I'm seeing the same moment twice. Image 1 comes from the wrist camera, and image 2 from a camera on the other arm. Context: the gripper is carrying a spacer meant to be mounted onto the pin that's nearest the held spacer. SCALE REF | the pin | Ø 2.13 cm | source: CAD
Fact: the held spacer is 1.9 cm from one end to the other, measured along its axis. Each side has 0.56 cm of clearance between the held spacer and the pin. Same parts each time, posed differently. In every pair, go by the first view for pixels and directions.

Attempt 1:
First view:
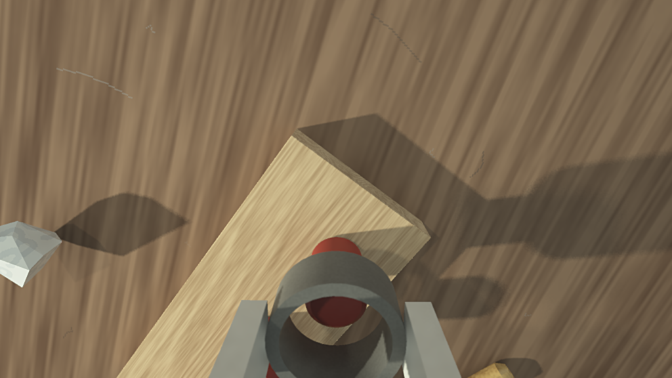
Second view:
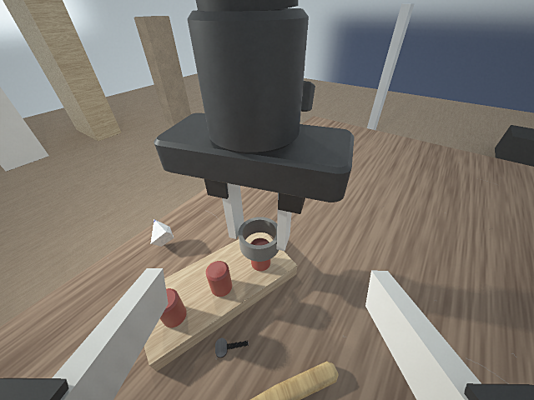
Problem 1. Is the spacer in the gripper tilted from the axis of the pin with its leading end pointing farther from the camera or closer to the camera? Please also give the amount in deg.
0 degrees
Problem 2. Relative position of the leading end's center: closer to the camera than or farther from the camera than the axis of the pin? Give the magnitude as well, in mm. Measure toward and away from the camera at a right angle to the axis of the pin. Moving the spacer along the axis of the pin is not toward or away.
0.0 mm
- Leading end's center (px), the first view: (336, 305)
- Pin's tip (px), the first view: (336, 304)
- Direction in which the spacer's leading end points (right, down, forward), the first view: [0.01, -0.30, 0.95]

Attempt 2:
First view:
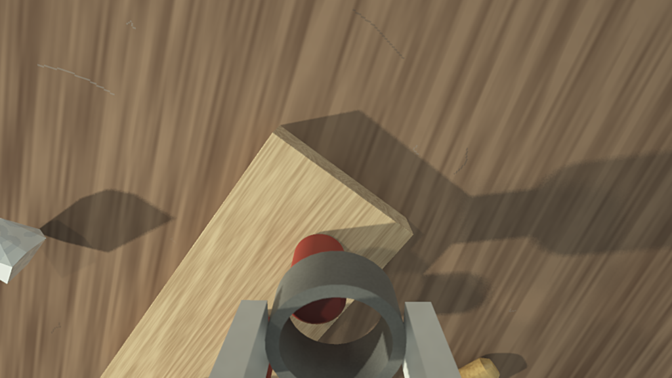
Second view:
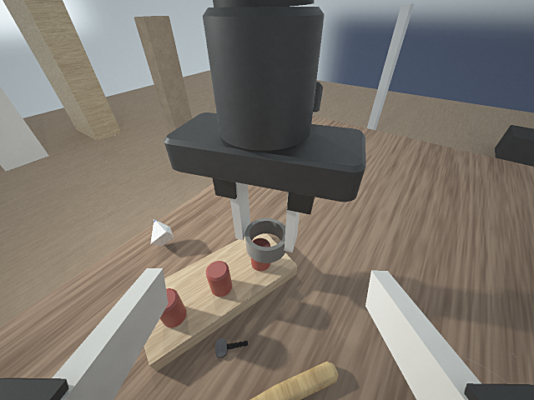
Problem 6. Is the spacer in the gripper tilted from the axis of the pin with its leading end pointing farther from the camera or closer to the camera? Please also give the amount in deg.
0 degrees
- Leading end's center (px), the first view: (335, 304)
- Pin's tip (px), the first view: (315, 301)
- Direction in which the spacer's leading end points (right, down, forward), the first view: [-0.01, -0.32, 0.95]

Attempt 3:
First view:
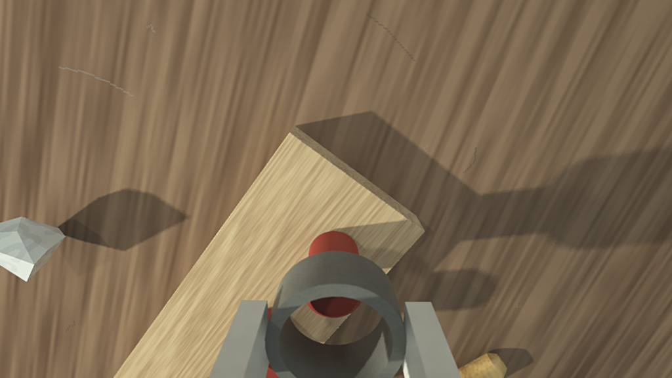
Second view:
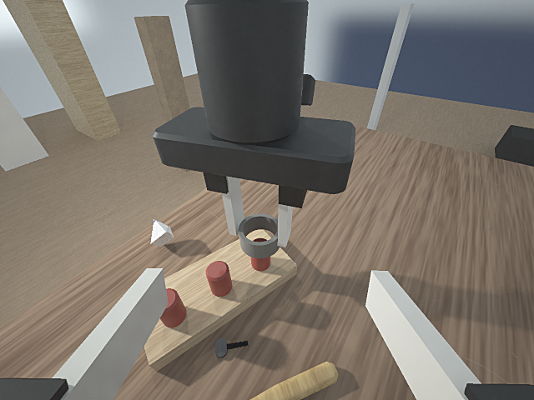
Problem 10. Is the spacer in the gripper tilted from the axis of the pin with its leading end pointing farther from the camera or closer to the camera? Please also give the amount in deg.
0 degrees
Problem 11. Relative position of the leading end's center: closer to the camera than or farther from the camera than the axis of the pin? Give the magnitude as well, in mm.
0.0 mm
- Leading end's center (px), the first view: (335, 304)
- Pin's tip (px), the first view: (333, 295)
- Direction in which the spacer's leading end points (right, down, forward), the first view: [0.00, -0.31, 0.95]

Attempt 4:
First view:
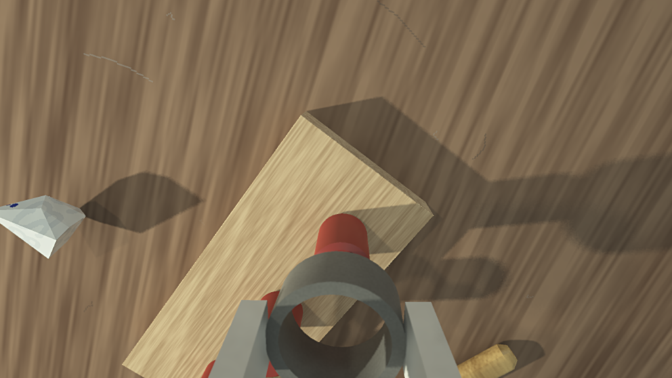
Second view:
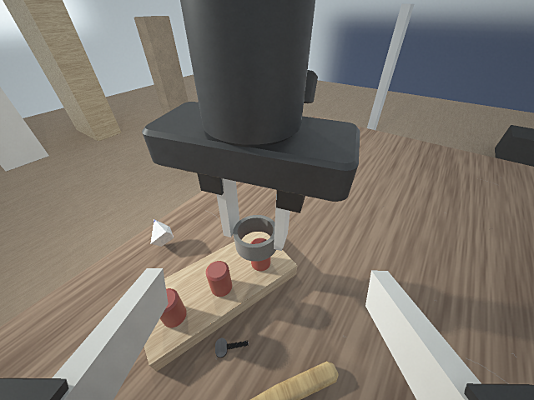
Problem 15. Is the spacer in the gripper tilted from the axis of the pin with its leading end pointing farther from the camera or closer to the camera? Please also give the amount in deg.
Farther, 1 degree
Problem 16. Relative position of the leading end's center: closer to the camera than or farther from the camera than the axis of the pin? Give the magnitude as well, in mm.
Farther, 7.2 mm
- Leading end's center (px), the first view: (339, 306)
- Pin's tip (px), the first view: (341, 272)
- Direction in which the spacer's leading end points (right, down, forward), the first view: [0.07, -0.27, 0.96]

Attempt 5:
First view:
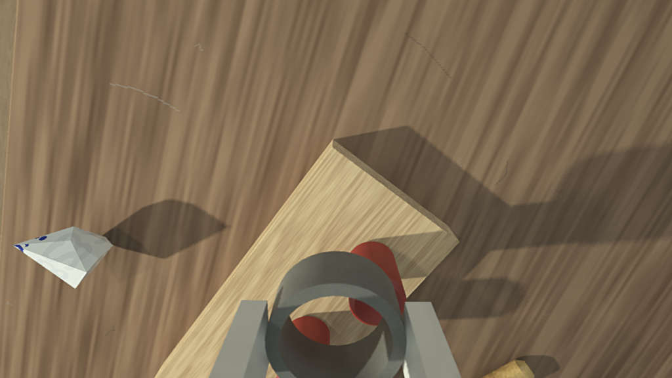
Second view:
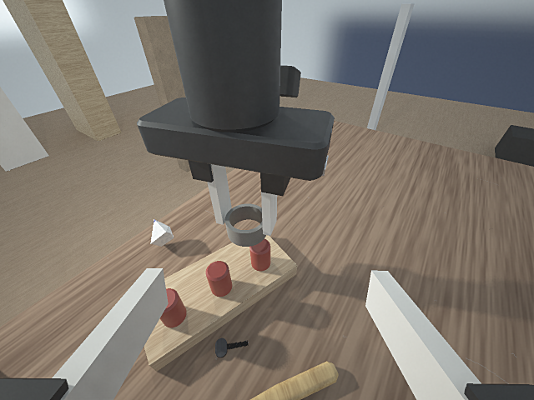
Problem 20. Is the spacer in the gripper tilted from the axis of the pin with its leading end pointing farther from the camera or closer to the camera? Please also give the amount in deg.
0 degrees
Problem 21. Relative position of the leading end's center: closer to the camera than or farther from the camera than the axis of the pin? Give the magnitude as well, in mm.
Closer, 7.5 mm
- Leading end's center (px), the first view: (336, 305)
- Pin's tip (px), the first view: (378, 304)
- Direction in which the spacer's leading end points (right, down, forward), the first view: [0.01, -0.30, 0.95]

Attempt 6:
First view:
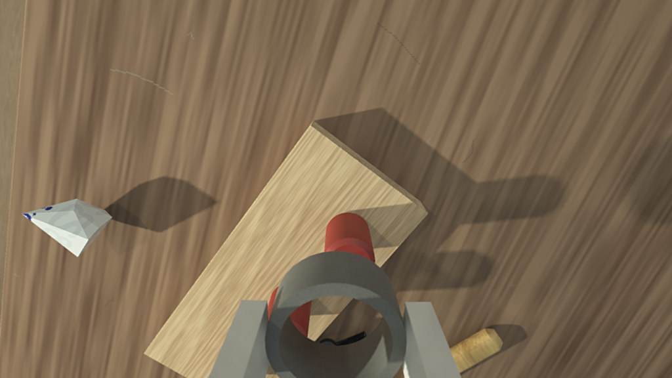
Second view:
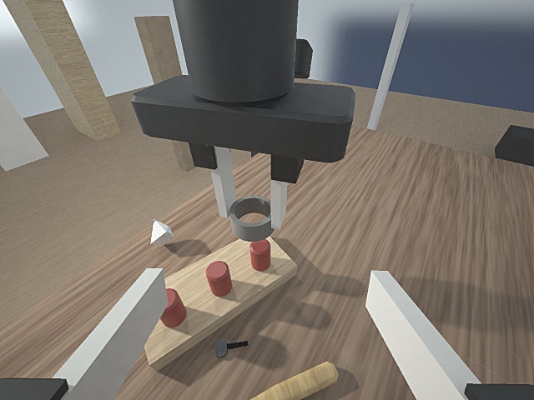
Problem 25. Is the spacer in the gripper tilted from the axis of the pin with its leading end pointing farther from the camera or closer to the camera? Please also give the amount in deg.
0 degrees
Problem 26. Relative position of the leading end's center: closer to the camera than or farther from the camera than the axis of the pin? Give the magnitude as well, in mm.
Farther, 0.2 mm
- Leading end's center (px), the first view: (336, 305)
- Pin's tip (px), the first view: (349, 264)
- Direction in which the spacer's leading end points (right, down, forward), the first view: [0.01, -0.29, 0.96]
